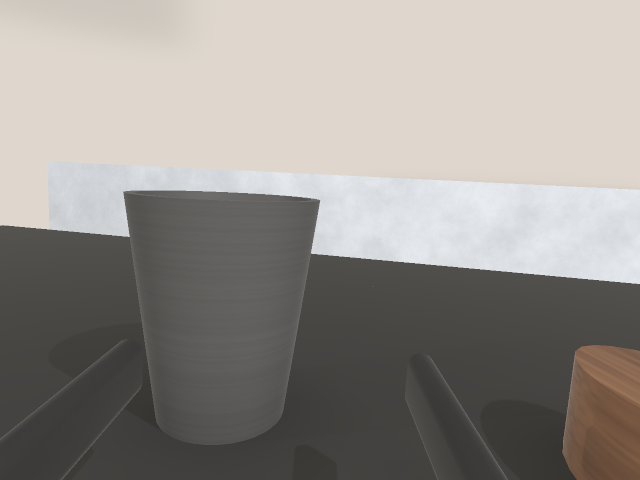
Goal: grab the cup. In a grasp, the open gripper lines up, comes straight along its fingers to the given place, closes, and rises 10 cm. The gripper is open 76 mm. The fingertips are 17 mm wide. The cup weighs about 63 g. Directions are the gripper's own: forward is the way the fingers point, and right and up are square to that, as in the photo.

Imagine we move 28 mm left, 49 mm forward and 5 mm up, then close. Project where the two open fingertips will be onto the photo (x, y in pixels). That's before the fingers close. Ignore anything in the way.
(124, 298) and (313, 307)

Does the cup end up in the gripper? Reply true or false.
true

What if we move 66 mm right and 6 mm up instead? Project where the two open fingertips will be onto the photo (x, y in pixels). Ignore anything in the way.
(370, 354) and (630, 367)

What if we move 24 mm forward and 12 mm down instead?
(172, 369) and (388, 379)

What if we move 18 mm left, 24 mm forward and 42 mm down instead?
(123, 444) and (334, 454)

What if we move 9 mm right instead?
(174, 365) and (434, 378)

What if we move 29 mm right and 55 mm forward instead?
(267, 313) and (449, 322)

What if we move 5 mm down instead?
(144, 381) and (403, 393)
